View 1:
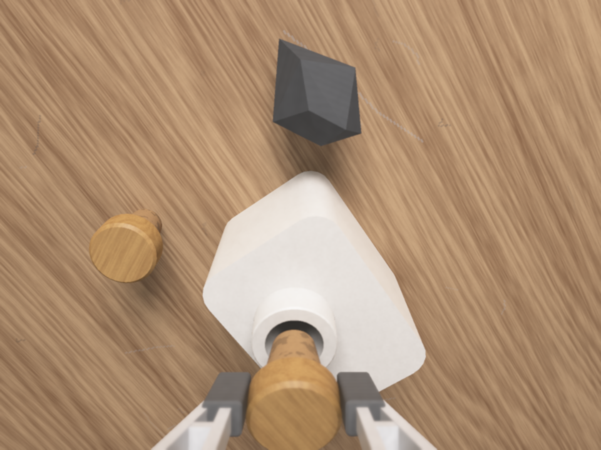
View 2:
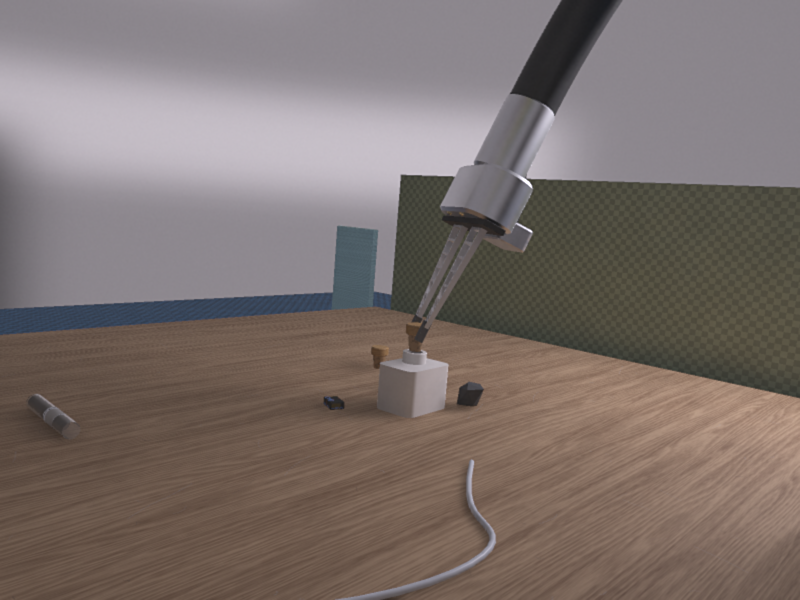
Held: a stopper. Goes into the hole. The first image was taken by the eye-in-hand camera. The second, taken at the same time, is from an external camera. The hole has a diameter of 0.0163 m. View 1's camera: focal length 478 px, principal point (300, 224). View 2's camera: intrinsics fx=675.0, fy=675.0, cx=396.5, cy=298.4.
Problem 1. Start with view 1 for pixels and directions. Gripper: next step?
It's lined up and straight, so slide it straight in.
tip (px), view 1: (293, 348)
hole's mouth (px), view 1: (294, 345)
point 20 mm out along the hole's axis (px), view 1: (294, 396)
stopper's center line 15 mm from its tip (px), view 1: (293, 385)
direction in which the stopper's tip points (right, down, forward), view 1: [-0.02, -0.38, 0.93]
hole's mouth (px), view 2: (414, 351)
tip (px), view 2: (414, 350)
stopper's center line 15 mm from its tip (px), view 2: (416, 335)
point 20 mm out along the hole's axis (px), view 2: (416, 332)
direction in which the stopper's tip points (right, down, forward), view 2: [-0.08, 0.99, 0.14]
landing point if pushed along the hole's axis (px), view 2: (414, 351)
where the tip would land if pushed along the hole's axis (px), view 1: (293, 345)
